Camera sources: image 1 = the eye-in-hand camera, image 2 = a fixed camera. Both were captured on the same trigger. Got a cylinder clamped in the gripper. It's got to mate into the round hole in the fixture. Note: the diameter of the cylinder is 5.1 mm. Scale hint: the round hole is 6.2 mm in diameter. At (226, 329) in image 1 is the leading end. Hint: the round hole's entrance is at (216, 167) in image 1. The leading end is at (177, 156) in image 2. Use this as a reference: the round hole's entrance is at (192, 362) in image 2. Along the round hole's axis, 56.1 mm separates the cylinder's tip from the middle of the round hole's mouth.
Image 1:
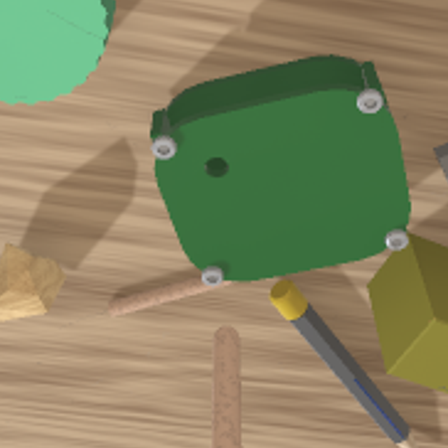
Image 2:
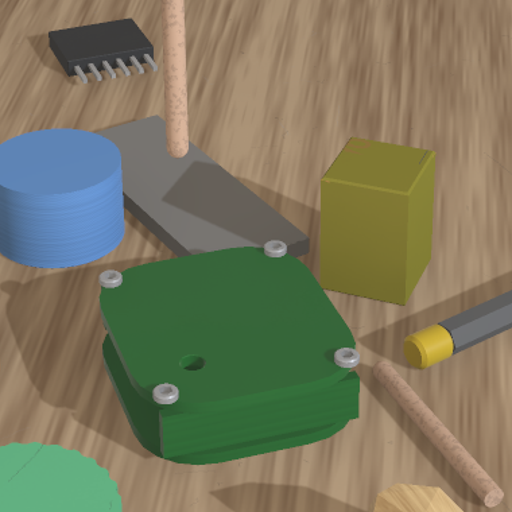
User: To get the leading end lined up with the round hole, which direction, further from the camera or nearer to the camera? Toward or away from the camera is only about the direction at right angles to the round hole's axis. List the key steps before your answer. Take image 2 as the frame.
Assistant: Image 2: leading end at (177, 156), round hole at (192, 362)
Image 1: leading end at (226, 329), round hole at (216, 167)
Let g be the gap along the axis, d the offset away from image 2's camera, and s the offset to the right in image 2
s ≈ -1.9 mm
In image 2 it looks 47.0 mm out along the axis: 0.81 g + 0.58 d = 47.0
In image 1 it looks 2.4 mm across the axis (right is positive): 1.0 d + 0.01 s = 2.4
Solving: g = 56.3 mm, d = 2.4 mm
=> Nearer
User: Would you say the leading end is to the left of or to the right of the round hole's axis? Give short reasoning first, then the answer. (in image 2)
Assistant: Leading end at (177, 156), round hole at (192, 362)
Gap along the axis ≈ 56.1 mm
Pushed straight in, it lands at (184, 356)
Its miss has a component of 7.6 px to the left
Scale that way ≈ 4.09 px/mm
Offset = 7.6 / 4.09 = 1.9 mm
=> Left
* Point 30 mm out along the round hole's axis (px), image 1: (215, 245)
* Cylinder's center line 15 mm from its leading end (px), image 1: (226, 394)
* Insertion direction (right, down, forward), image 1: [0.00, -0.53, 0.85]
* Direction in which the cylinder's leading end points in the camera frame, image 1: [0.00, -0.53, 0.85]
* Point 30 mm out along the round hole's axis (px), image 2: (189, 258)
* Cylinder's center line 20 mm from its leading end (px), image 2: (175, 78)
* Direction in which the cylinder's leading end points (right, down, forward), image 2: [0.04, 0.89, 0.46]
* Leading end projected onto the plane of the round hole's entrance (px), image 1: (226, 161)
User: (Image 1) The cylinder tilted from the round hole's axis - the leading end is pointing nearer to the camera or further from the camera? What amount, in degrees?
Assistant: 0°
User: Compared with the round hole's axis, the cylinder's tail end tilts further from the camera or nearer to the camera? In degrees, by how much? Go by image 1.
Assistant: 0°
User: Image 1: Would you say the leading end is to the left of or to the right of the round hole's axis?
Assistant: Right
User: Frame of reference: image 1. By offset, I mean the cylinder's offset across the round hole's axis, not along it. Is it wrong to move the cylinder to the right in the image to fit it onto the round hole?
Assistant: Yes
